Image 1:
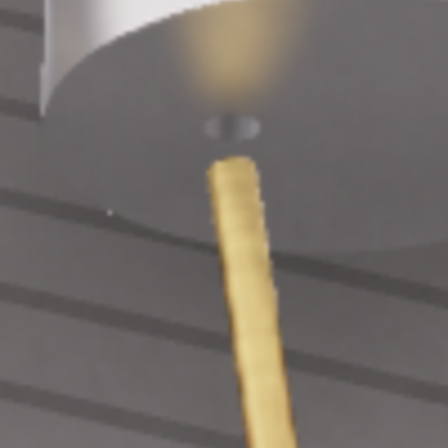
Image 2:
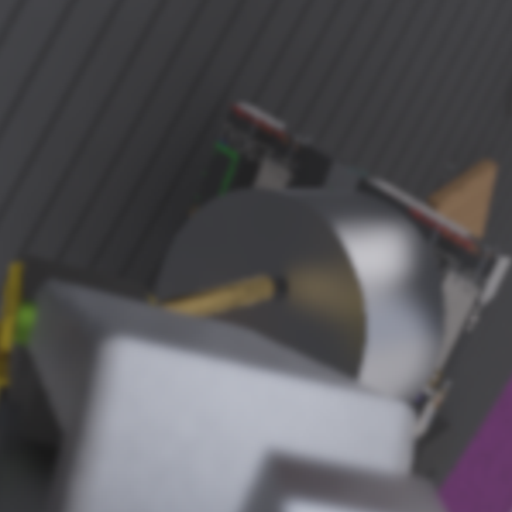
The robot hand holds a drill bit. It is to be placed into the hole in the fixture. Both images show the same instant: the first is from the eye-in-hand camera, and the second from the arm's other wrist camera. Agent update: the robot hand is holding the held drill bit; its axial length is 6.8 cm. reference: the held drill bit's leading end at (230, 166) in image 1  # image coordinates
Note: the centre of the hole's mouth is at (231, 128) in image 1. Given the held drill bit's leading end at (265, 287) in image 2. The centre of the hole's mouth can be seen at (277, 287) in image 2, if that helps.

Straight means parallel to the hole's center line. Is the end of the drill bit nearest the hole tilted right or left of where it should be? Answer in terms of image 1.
left
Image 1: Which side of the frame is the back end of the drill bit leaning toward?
Right
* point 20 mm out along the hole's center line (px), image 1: (232, 347)
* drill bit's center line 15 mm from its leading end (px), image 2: (208, 301)
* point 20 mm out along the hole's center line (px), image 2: (207, 293)
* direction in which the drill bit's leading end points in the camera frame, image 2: [0.79, -0.08, 0.60]
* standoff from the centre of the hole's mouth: 3.5 mm
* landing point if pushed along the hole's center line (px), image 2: (277, 286)
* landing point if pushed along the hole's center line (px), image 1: (230, 129)
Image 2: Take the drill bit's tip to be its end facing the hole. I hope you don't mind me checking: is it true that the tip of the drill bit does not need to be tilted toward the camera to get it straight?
Yes
